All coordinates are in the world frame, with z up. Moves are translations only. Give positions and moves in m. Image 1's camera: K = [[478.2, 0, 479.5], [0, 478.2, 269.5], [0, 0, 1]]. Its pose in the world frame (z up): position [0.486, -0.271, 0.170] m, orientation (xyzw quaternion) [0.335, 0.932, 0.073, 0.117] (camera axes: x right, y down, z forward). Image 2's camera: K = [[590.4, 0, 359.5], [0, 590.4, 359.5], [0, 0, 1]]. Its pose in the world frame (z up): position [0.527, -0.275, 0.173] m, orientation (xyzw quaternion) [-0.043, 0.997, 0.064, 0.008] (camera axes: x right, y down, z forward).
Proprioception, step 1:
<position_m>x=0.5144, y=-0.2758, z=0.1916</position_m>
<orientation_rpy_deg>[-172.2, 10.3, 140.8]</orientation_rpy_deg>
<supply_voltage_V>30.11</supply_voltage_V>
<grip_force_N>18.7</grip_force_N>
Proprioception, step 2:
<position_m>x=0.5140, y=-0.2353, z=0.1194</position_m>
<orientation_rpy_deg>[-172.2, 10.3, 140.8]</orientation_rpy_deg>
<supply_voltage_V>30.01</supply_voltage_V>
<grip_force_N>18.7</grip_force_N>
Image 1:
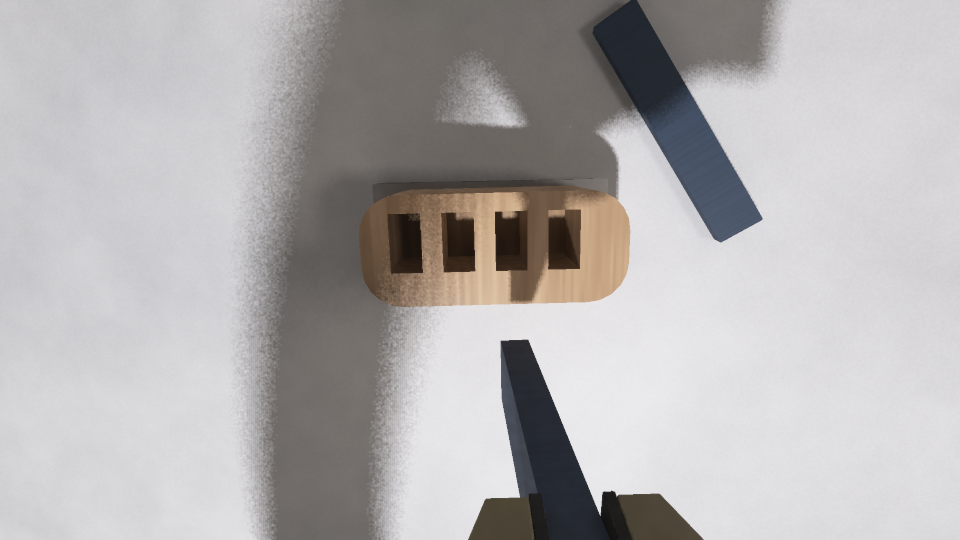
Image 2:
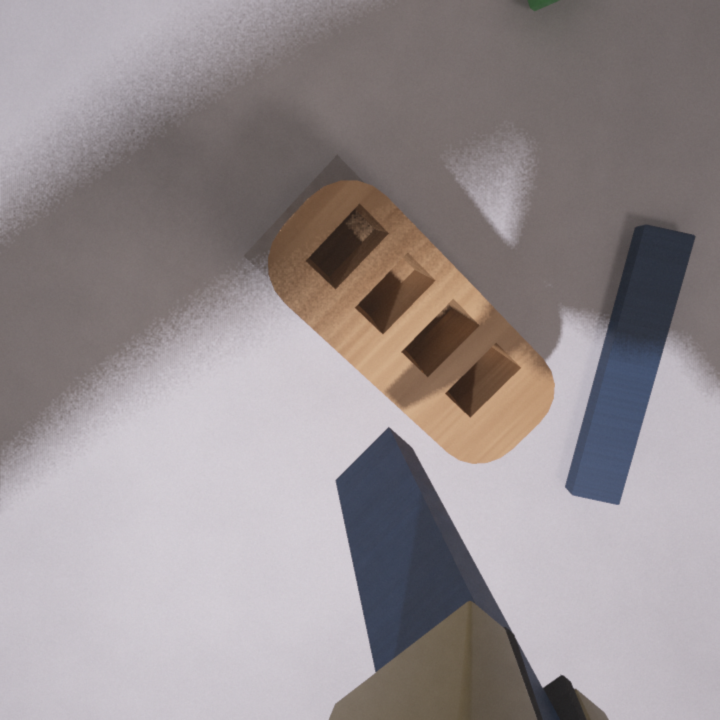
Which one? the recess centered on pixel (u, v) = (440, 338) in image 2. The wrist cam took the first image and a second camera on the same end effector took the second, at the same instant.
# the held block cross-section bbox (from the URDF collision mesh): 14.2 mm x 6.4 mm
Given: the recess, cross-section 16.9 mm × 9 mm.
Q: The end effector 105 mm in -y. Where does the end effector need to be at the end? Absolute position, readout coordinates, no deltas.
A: x=0.5140, y=-0.3403, z=0.1194
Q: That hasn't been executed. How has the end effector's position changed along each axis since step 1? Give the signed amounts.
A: x=-0.0004, y=0.0405, z=-0.0722
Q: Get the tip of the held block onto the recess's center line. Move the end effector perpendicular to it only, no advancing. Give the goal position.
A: x=0.4966, y=-0.2540, z=0.1191
